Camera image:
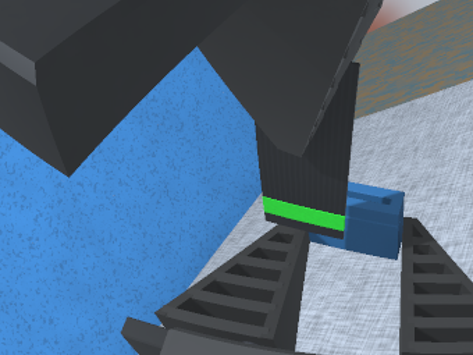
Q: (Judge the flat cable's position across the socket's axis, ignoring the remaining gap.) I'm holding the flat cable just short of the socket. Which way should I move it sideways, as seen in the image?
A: Right.
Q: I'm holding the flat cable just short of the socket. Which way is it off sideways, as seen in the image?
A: Left.
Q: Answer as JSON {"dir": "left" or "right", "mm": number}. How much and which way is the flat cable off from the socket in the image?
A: {"dir": "left", "mm": 13.8}
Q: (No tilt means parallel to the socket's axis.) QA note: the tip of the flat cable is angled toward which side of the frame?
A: Left
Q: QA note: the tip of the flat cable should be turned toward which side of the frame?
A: Right
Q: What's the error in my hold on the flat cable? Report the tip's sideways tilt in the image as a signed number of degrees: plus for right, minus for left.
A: -6°
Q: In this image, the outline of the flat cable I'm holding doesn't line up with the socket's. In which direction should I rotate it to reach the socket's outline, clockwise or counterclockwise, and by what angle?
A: Clockwise, 4°.
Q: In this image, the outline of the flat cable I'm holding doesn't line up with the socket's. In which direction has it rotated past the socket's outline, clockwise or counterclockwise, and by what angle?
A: Counterclockwise, 4°.
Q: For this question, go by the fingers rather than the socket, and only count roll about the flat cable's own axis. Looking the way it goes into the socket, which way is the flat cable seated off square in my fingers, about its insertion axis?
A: Counterclockwise
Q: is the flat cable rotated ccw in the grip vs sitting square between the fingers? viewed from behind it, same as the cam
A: yes
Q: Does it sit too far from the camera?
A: No.
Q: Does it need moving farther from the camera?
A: Yes.
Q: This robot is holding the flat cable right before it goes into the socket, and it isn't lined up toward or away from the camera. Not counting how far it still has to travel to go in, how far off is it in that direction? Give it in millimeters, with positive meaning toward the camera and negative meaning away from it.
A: +11.4 mm
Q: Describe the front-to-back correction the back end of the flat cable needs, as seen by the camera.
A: Leaning away from the camera
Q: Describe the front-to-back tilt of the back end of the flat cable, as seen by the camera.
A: Leaning toward the camera
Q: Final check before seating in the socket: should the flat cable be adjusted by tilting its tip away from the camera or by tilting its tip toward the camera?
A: It should be adjusted by tilting its tip 2° toward the camera.
